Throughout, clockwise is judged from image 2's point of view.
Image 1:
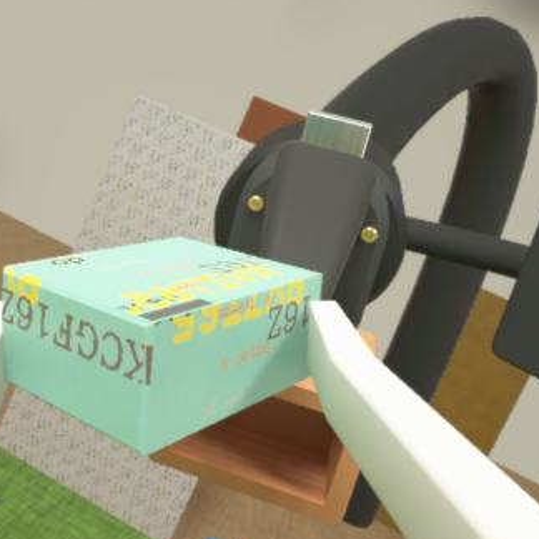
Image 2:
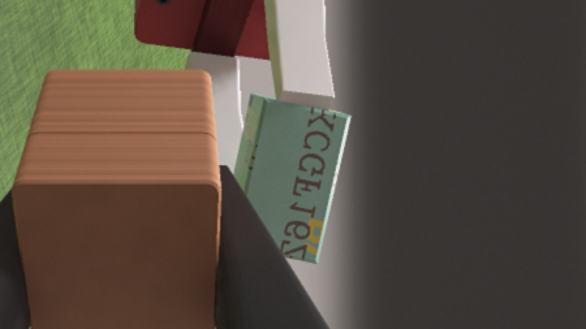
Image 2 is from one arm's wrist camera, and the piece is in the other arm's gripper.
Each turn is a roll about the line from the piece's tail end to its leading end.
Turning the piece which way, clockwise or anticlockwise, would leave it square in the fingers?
clockwise
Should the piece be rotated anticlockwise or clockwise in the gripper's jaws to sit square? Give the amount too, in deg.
clockwise, 6°
